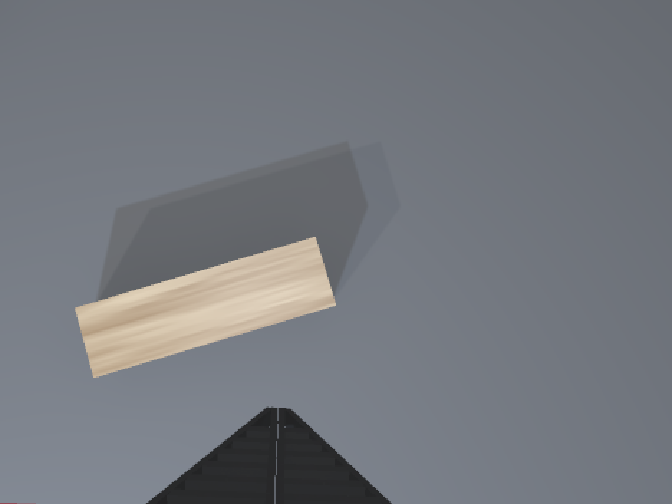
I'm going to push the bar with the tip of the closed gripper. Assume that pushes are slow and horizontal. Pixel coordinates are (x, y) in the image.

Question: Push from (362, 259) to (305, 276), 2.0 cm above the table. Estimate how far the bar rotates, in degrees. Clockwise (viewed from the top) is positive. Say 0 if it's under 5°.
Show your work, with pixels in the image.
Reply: In the image, it goes mostly left.
The center of mass is at (209, 305).
The push's line passes through the center of mass.
Pushing left, through the center of mass, slides it with almost no turn.
Answer: 0
